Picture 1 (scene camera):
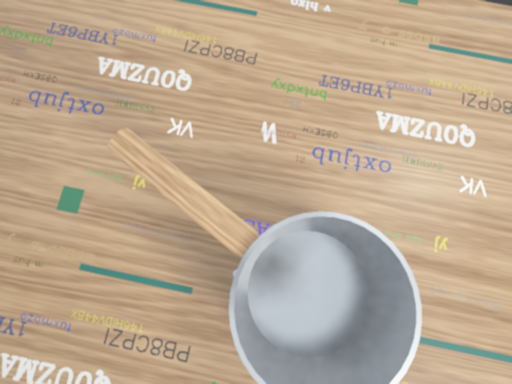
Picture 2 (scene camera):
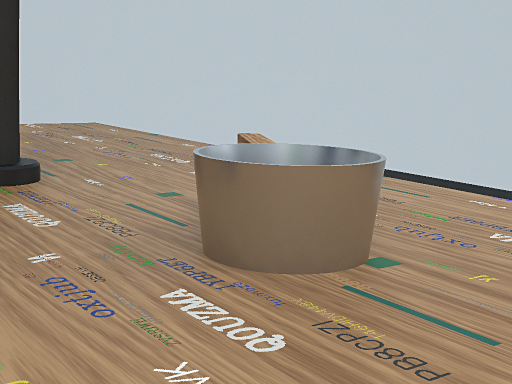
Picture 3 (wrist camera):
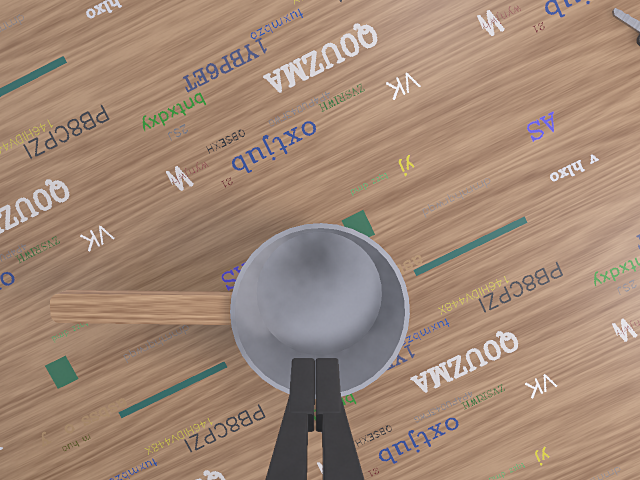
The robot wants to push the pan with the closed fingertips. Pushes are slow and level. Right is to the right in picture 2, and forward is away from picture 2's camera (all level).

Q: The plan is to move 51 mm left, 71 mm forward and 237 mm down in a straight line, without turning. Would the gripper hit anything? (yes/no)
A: yes
